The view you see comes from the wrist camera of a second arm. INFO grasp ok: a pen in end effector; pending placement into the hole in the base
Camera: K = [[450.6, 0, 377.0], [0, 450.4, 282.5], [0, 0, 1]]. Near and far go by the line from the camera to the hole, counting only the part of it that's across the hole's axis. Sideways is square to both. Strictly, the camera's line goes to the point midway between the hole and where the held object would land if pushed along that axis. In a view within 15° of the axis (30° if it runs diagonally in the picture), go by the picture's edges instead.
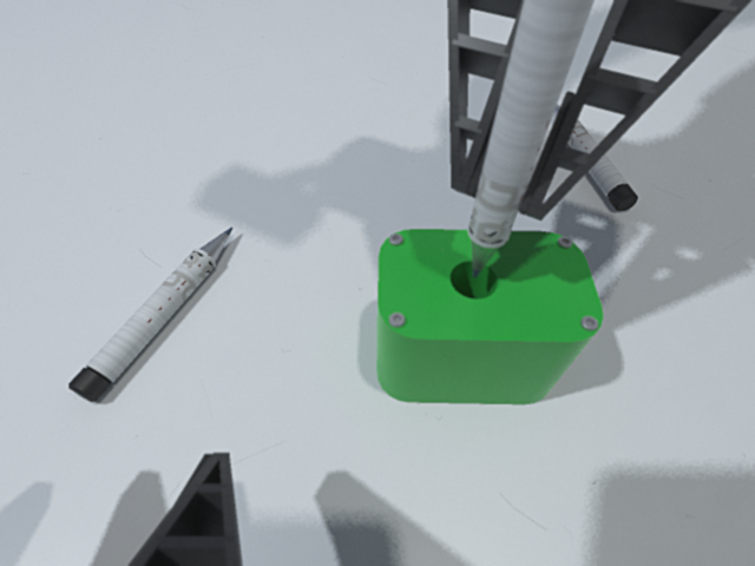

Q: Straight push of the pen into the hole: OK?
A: Yes. It's lined up and straight, so push it straight in.
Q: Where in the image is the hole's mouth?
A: (473, 279)
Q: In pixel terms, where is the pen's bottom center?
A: (475, 276)
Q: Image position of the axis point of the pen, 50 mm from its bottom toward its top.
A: (518, 131)
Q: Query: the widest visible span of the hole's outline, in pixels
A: 48 px
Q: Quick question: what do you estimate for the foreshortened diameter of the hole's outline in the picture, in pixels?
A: 37 px
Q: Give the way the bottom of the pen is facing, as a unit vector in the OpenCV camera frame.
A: [-0.01, 0.59, 0.81]
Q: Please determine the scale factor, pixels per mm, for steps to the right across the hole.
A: 3.4
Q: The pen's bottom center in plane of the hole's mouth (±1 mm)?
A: Yes
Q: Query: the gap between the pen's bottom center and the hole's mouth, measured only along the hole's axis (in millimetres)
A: 0.2 mm
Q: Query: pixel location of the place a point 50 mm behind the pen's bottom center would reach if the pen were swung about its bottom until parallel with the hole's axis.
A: (518, 131)
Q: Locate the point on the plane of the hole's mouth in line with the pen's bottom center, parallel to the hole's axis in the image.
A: (474, 276)
